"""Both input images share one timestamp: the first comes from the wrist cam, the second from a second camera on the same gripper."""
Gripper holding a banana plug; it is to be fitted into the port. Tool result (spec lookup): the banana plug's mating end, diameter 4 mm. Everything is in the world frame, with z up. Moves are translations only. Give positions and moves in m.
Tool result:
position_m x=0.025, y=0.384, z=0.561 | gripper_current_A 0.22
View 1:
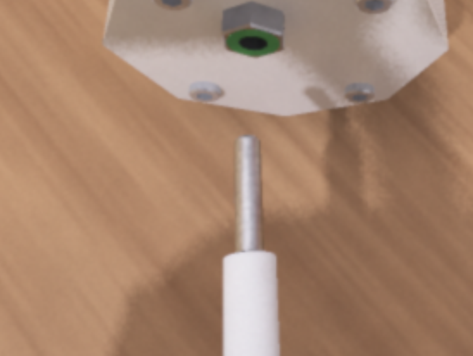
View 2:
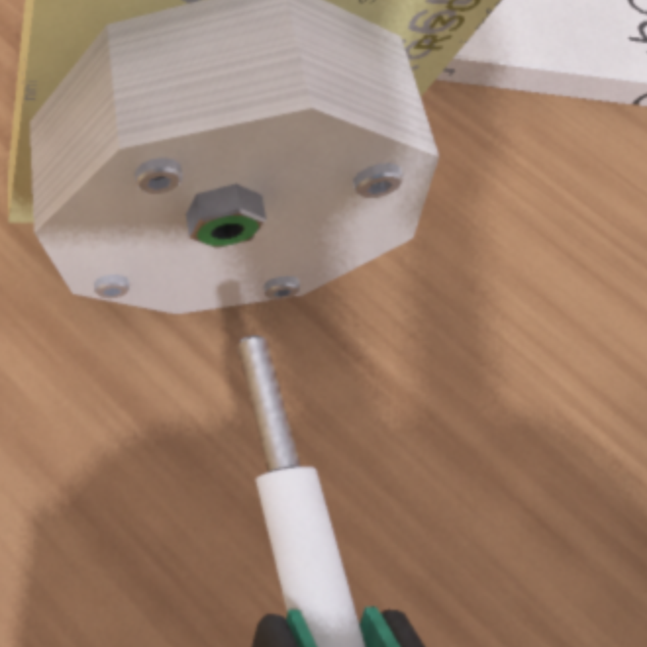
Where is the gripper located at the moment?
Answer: x=0.025, y=0.384, z=0.561
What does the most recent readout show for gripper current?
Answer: 0.22 A
